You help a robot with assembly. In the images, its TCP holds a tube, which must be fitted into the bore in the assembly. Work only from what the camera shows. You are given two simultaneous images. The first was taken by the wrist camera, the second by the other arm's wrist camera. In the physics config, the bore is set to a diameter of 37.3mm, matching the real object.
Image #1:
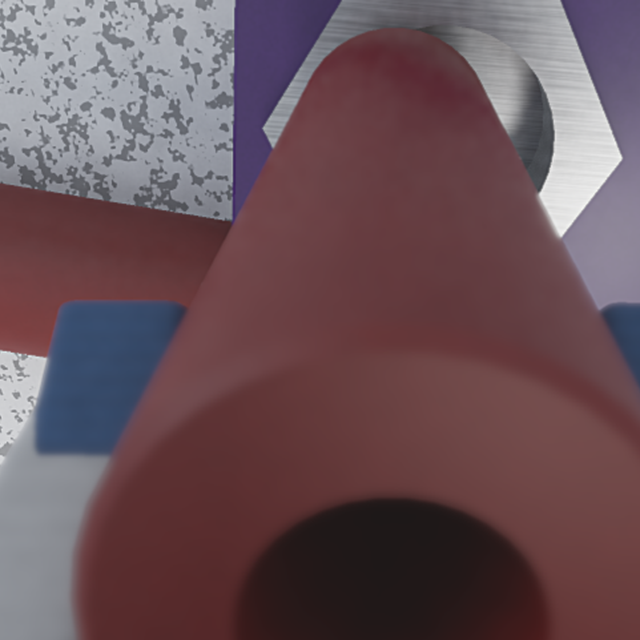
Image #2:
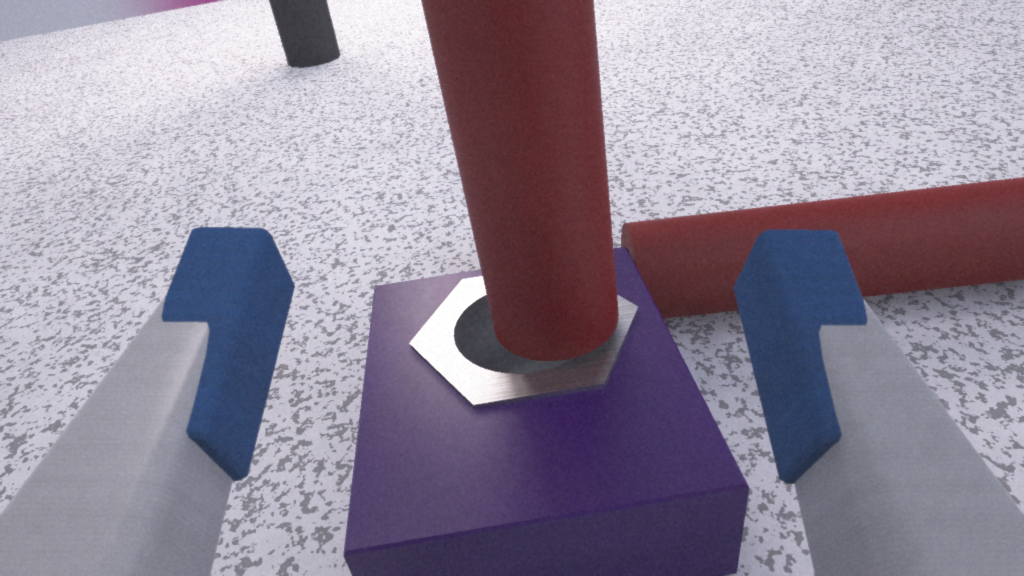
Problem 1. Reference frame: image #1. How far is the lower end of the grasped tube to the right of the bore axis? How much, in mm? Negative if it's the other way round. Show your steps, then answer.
Tip at [394, 129], bore at [442, 143]
Gap along the axis ≈ 1.7 mm
Pushed straight in, it lands at [394, 127]
Its miss has a component of 47.3 px to the left
Scale that way ≈ 6.02 px/mm
Offset = 47.3 / 6.02 = 7.9 mm
=> -7.9
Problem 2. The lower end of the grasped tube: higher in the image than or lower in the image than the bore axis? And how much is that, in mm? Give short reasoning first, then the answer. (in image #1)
Tip at [394, 129], bore at [442, 143]
Gap along the axis ≈ 1.7 mm
Pushed straight in, it lands at [394, 127]
Its miss has a component of 15.1 px toward the top of the picture
Scale that way ≈ 6.1 px/mm
Offset = 15.1 / 6.1 = 2.5 mm
=> 2.5 mm higher
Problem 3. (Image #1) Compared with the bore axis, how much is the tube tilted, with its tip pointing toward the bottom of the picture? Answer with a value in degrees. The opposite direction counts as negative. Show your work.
Tip at [394, 129]
50 mm back along its center line: [394, 206]
If it were straight, that would be at [375, 206]
The difference has a component of 0.6 px toward the top of the picture
At about 8.12 px/mm, that's 0.6 / 8.12 = 0.1 mm
Its rear end leans asin(0.1 / 50) = 0° that way
=> 0
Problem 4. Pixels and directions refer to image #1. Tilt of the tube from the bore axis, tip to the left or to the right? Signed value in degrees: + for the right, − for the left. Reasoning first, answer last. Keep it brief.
Tip at [394, 129]
50 mm back along its center line: [394, 206]
If it were straight, that would be at [375, 206]
The difference has a component of 18.3 px to the right
At about 8.24 px/mm, that's 18.3 / 8.24 = 2.2 mm
Its rear end leans asin(2.2 / 50) = 3° that way, so its tip points to the left
=> -3
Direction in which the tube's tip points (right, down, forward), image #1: [0.00, -0.42, 0.91]
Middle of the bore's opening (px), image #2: [524, 324]
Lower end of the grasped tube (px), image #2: [555, 318]
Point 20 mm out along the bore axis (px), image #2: [516, 259]
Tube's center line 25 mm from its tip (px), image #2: [543, 235]
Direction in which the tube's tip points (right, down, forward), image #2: [0.16, 0.81, 0.57]
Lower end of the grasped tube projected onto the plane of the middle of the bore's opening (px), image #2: [556, 324]
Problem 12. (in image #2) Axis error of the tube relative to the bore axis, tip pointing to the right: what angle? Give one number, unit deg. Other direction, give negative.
+2
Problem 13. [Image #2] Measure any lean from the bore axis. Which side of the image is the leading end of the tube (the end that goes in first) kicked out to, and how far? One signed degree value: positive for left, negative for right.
-2°
